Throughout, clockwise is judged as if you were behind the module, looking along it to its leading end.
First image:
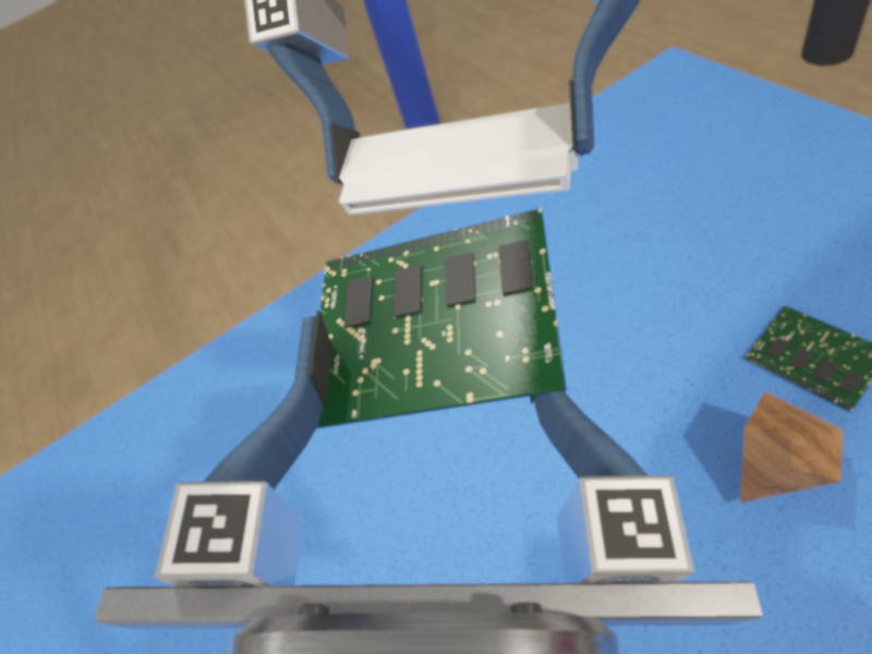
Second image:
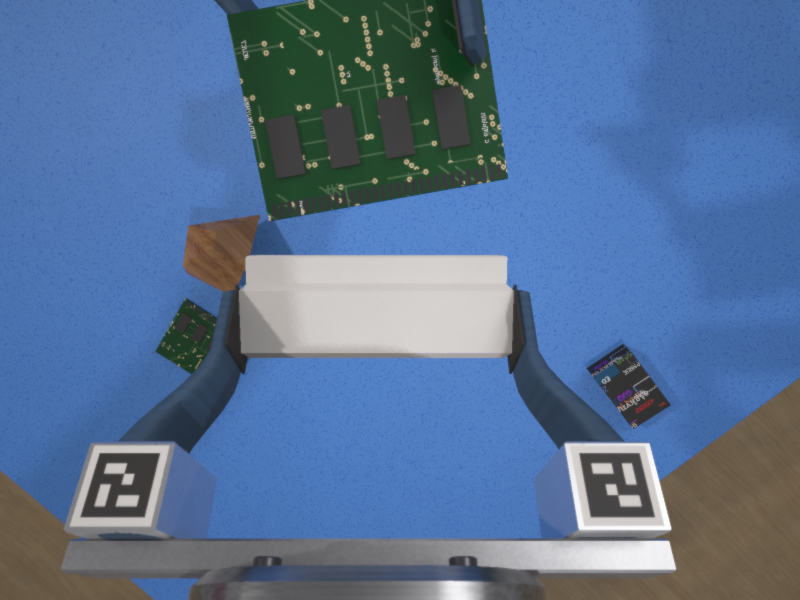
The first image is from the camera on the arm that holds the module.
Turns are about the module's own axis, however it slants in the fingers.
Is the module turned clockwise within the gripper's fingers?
no
